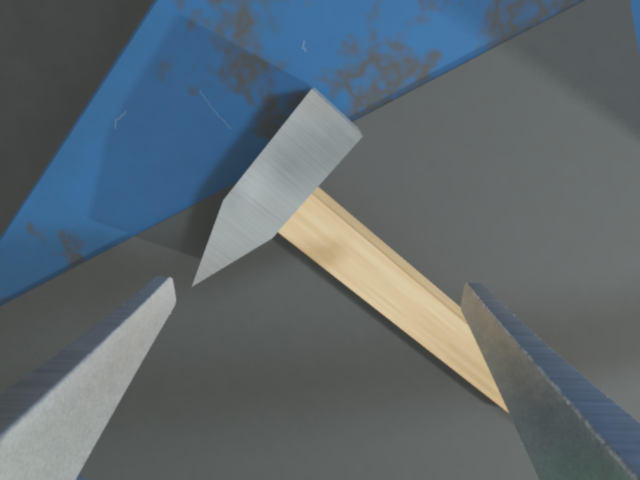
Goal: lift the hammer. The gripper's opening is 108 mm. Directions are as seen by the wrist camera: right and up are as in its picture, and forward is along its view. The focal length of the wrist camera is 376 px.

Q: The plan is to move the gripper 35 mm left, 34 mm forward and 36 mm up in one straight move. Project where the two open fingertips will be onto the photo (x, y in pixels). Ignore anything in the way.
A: (127, 203) and (358, 207)

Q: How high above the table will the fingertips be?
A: 44 mm

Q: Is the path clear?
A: Yes.
